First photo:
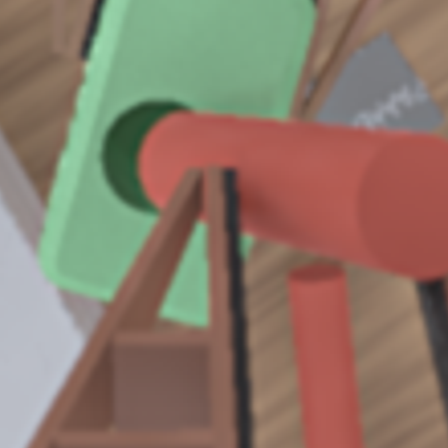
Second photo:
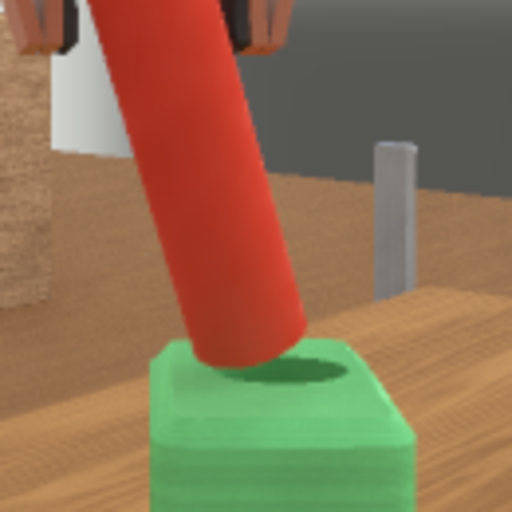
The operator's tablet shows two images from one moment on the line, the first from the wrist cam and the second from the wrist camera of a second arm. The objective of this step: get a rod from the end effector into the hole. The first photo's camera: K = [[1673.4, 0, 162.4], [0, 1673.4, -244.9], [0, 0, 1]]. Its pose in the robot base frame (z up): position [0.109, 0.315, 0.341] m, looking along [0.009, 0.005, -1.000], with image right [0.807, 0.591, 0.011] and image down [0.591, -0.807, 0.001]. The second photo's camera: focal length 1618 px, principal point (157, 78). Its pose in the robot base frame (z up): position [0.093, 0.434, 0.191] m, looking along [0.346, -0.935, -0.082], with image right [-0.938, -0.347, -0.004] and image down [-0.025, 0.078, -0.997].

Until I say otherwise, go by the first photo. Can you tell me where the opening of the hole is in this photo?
(159, 157)

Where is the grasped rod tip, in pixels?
(189, 164)

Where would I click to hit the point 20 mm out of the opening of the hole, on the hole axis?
(157, 214)

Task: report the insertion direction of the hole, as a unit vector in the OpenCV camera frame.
[0.01, -0.06, 1.00]

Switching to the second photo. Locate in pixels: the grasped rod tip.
(249, 336)

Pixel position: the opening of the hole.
(280, 369)

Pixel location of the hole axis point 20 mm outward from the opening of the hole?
(280, 172)

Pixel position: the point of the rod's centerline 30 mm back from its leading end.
(170, 63)

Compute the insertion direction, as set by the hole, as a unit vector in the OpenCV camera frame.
[0.00, 1.00, 0.02]

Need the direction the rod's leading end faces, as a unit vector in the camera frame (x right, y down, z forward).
[0.27, 0.91, 0.32]

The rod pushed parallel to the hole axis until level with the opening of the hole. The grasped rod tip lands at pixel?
(249, 372)

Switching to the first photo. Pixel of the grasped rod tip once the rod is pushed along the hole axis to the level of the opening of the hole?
(189, 154)

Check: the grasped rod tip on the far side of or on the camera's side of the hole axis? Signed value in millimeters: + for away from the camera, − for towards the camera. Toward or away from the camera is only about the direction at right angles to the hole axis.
-0.3

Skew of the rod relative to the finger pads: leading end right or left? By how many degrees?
Left, 20°

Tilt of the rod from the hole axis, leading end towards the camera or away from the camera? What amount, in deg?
Away, 14°

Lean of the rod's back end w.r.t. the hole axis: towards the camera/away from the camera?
Towards

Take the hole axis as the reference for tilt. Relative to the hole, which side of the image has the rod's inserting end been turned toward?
Left

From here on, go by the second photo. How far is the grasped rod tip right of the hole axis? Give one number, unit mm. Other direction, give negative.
-3.1
